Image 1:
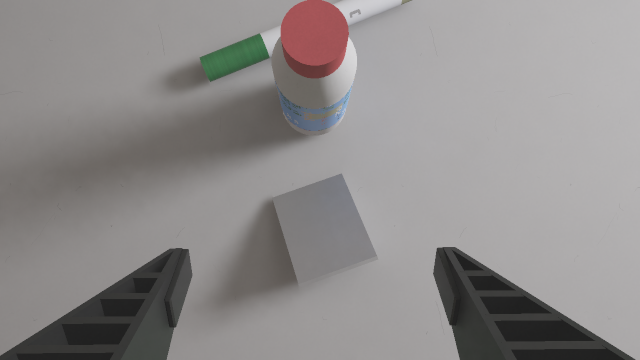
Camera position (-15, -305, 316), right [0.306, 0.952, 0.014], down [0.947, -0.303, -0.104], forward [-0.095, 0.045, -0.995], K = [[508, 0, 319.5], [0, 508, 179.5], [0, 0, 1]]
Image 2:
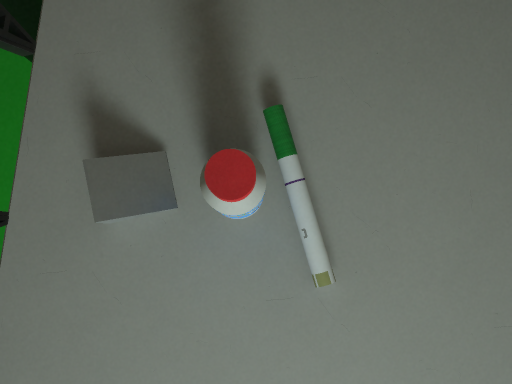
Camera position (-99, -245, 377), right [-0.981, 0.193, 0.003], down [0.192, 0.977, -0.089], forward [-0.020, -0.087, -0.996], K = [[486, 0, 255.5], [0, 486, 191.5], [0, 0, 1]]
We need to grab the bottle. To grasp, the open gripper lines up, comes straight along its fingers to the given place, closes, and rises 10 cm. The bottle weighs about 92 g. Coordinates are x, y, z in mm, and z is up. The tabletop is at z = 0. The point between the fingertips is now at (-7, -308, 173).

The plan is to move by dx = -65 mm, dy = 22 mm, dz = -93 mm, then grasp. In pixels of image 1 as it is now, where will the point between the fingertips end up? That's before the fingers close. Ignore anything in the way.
(316, 103)

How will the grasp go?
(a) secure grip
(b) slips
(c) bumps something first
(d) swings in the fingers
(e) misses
b

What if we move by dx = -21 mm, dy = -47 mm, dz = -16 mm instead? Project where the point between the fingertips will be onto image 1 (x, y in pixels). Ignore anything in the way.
(148, 239)

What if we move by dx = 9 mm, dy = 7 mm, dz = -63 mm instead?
(335, 267)
